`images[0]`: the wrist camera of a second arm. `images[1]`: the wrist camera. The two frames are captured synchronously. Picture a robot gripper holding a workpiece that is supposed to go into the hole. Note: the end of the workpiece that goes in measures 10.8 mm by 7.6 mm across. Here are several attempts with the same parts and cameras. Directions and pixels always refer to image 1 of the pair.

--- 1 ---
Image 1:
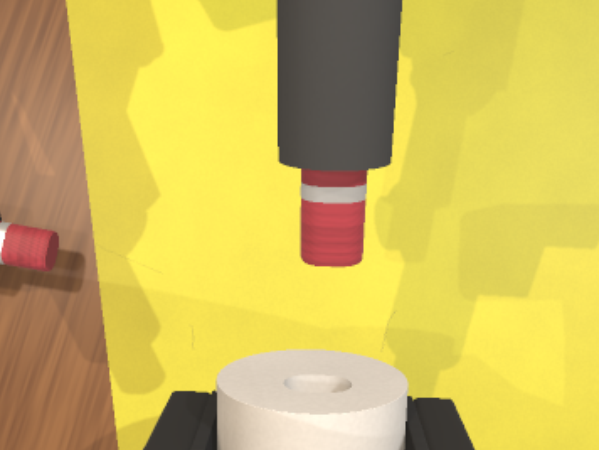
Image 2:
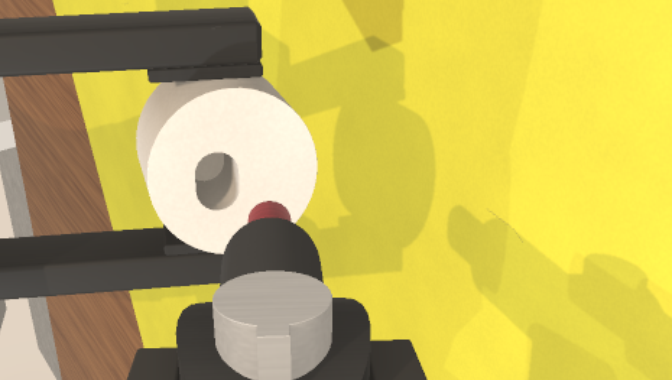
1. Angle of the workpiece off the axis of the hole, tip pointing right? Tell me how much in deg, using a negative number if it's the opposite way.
0
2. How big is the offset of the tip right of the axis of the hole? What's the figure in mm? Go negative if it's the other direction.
2
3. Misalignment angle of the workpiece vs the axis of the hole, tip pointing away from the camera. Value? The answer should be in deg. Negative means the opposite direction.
12
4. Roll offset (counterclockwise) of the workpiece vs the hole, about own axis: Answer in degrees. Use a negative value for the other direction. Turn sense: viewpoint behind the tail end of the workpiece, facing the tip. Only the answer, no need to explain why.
0
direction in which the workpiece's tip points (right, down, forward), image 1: [-0.01, 0.91, 0.41]

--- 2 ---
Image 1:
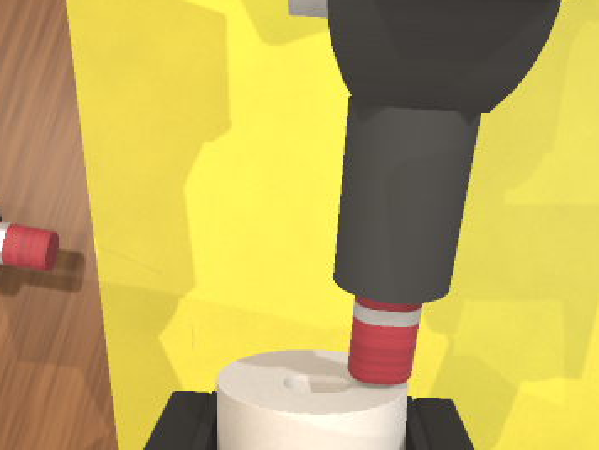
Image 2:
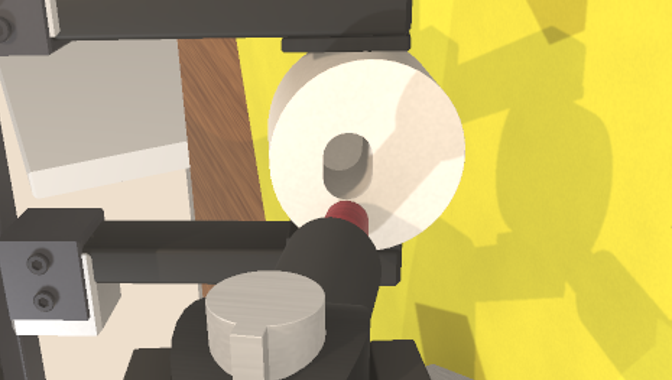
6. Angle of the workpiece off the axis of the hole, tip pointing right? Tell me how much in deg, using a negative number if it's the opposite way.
-3
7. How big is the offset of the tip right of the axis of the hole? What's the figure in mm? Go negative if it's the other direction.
10
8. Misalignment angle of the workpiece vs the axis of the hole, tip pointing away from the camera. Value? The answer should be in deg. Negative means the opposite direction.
13
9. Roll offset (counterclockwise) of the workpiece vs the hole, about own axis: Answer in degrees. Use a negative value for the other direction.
0
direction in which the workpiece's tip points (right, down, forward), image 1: [-0.05, 0.90, 0.44]

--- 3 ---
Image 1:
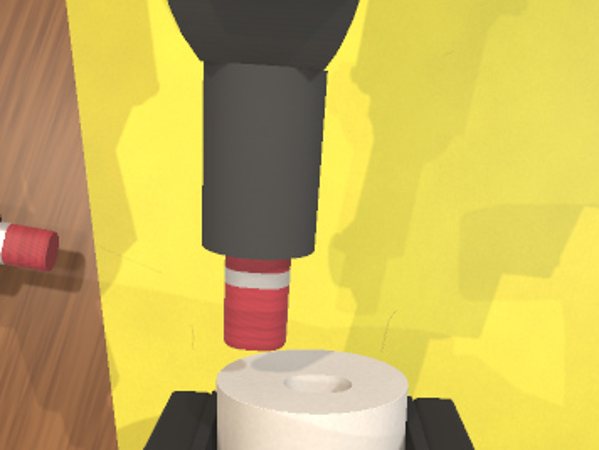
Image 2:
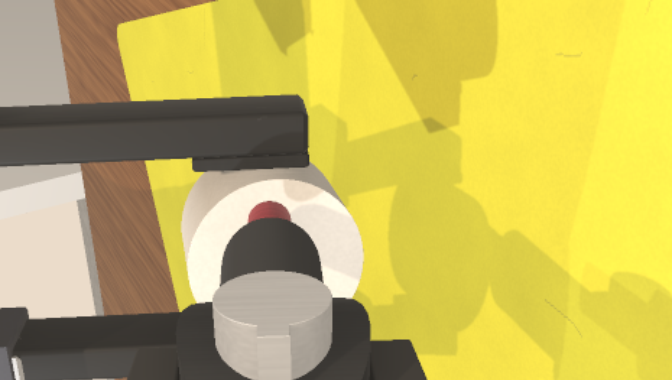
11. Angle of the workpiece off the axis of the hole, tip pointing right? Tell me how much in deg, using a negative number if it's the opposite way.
-2
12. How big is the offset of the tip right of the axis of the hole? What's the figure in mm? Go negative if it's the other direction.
-11
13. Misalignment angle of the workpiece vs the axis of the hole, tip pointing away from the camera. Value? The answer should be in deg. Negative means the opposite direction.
7
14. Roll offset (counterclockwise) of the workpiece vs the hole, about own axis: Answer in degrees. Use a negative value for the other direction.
0
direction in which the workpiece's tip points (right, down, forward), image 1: [-0.06, 0.94, 0.34]

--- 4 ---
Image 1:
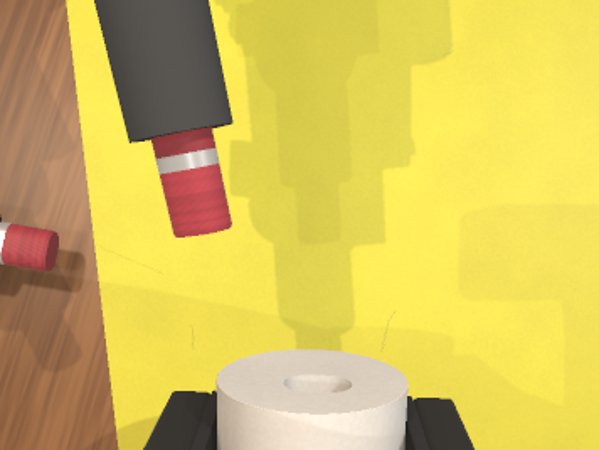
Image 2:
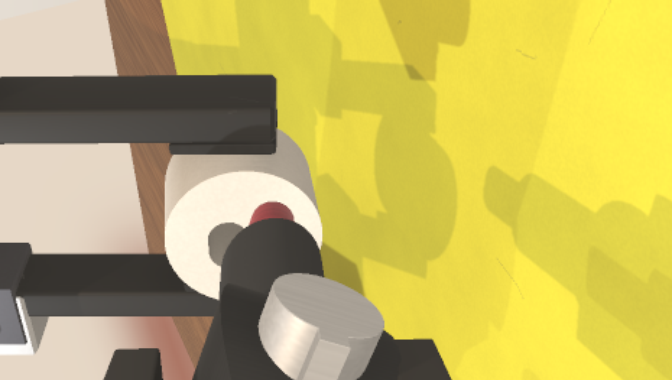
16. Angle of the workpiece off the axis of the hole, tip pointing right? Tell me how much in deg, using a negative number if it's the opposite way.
11
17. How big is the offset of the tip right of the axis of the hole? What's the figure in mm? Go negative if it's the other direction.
-20
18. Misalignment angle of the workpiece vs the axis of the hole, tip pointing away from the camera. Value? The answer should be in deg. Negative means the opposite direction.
3
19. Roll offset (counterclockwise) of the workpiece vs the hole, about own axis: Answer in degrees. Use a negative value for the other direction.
-20
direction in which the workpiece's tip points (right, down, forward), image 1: [0.18, 0.95, 0.26]

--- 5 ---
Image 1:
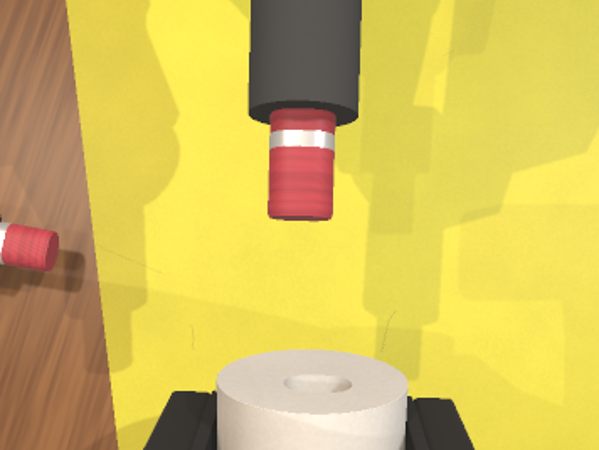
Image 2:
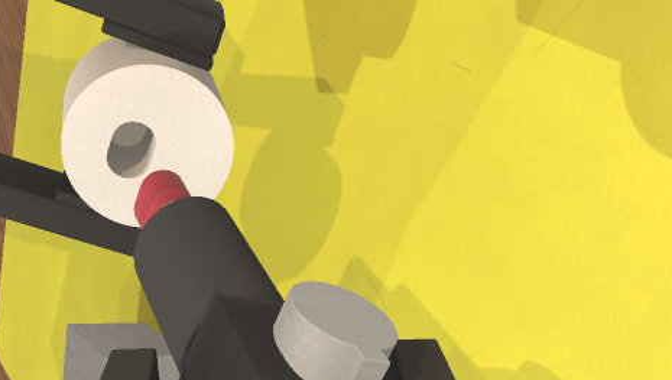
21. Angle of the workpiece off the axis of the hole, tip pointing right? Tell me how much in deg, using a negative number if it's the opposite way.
0
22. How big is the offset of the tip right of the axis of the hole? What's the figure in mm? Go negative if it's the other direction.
-4
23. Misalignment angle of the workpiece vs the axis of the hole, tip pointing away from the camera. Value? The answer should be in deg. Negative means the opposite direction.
-11
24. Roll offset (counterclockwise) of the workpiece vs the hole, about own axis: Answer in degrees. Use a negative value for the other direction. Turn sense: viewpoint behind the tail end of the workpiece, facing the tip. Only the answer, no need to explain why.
0
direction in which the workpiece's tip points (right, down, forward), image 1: [-0.03, 1.00, 0.02]

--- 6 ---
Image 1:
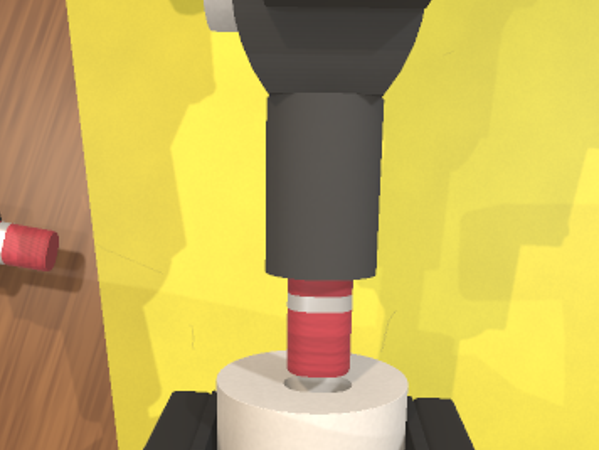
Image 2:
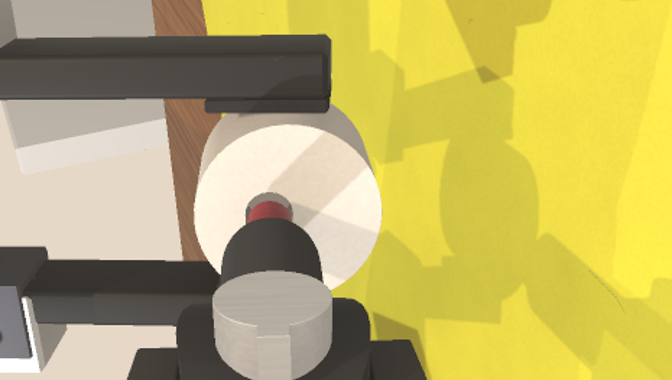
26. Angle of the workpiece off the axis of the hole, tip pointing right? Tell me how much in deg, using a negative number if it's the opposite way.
0
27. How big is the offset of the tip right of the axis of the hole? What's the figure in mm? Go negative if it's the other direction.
0
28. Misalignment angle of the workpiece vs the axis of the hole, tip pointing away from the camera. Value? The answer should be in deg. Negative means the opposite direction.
0
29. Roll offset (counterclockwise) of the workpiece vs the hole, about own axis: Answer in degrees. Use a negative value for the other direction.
0
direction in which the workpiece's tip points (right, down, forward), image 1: [-0.02, 0.98, 0.21]
